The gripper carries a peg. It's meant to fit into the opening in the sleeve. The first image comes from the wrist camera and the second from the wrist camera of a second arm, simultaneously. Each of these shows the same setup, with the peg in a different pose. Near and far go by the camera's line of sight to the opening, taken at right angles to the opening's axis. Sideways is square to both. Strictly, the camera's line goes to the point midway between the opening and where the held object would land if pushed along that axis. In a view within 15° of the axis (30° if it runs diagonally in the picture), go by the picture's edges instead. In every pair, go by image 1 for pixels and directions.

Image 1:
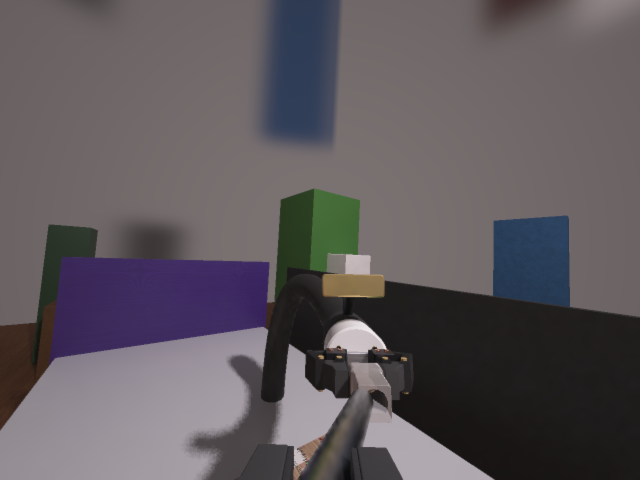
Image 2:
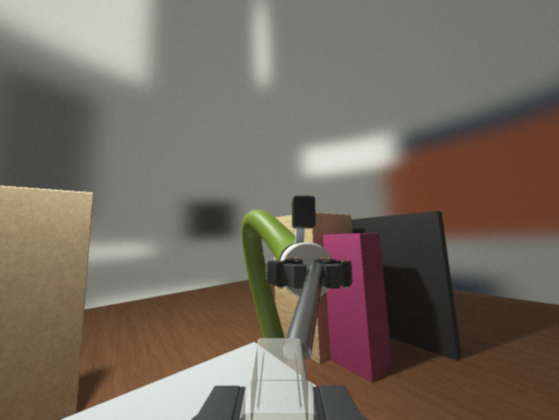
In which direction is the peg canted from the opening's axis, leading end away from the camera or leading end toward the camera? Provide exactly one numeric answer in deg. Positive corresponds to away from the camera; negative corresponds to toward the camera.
14
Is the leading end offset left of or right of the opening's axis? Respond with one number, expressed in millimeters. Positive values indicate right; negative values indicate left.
-7.1
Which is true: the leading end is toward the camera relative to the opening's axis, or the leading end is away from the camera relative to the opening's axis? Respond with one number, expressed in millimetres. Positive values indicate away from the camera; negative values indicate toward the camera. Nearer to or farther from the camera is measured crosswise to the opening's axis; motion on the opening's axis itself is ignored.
-4.5
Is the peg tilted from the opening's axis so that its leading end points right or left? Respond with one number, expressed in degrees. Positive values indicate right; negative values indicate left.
11
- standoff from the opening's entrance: 2.1 mm

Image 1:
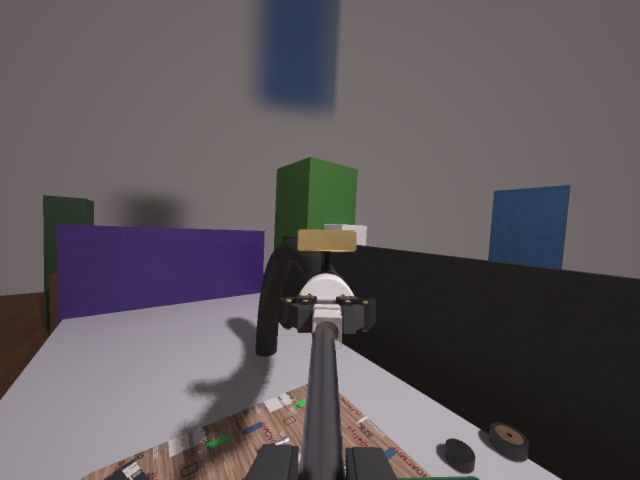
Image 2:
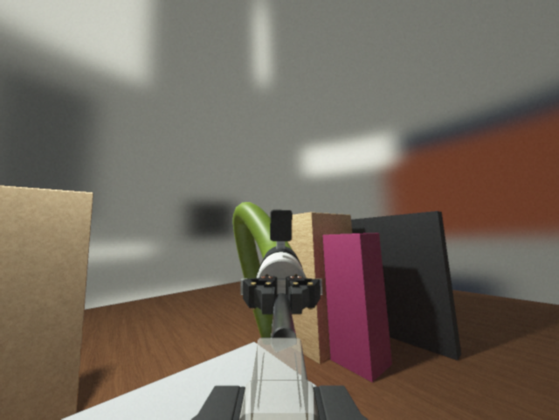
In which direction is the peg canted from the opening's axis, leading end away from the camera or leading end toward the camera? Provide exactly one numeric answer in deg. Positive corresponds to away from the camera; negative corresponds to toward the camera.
-12
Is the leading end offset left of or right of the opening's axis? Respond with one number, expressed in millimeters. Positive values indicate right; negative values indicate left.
-2.3
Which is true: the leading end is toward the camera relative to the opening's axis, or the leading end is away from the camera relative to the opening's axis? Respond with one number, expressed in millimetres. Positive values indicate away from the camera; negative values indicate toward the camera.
-1.1
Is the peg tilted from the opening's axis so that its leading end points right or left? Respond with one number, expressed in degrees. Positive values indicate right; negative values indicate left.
0
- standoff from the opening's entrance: 11.7 mm

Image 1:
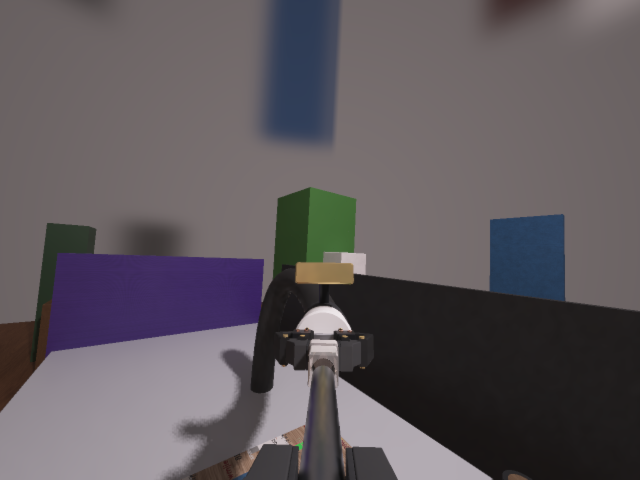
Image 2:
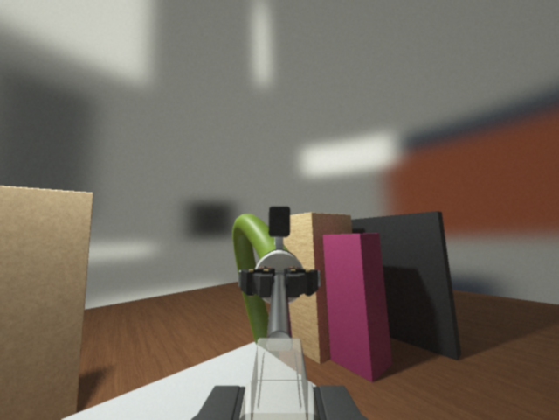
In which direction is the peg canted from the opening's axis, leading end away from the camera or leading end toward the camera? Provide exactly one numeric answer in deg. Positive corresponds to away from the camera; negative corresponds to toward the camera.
0
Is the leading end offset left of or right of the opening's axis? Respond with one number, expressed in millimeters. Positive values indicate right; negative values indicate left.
0.0
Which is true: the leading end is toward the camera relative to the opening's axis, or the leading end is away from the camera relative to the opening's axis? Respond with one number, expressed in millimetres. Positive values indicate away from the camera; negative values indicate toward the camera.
0.0
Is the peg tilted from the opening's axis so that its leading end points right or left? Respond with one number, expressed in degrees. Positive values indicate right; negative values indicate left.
0
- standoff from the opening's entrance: 11.1 mm

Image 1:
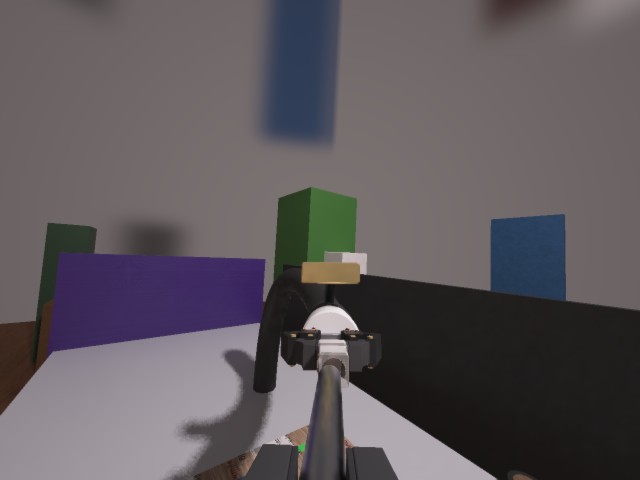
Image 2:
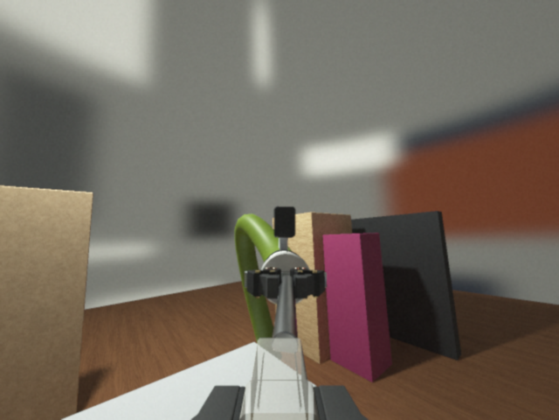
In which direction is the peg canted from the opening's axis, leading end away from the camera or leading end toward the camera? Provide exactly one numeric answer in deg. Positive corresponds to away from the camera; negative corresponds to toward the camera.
0
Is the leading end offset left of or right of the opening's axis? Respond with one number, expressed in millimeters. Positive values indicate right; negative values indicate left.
-2.9
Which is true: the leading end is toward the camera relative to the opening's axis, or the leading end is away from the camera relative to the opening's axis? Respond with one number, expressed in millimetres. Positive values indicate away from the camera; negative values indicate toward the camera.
-0.3
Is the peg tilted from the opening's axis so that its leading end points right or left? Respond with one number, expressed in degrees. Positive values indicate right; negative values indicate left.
3
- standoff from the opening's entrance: 10.0 mm

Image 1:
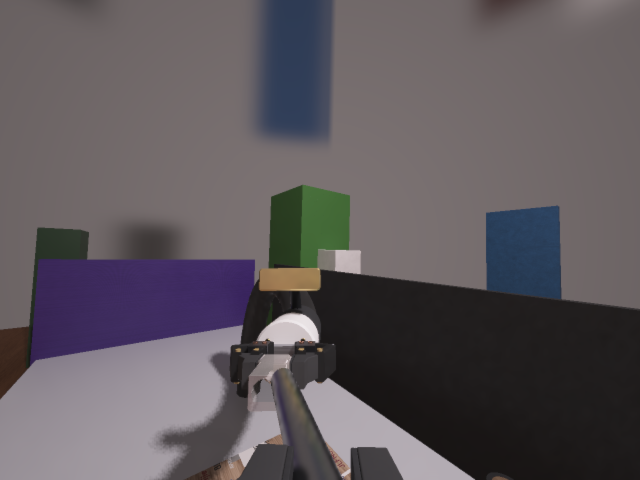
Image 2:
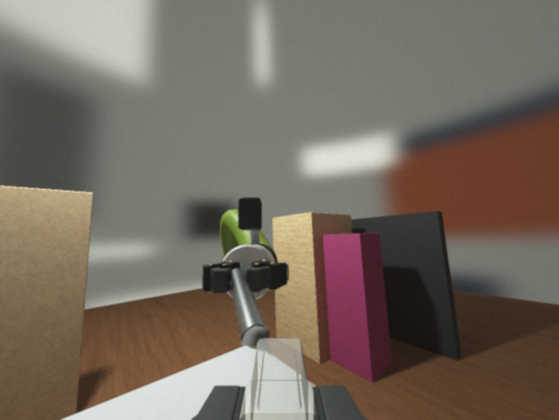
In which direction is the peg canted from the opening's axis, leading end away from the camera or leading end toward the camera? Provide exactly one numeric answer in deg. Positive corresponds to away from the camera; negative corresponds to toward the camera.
9
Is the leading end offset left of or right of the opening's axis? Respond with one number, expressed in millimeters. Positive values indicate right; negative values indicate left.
6.4
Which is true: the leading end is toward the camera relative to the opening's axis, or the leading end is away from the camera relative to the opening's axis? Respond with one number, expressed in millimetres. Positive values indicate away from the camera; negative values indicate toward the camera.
-12.5
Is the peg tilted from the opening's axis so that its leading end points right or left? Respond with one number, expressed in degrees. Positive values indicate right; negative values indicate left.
-15
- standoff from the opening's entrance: 2.0 mm
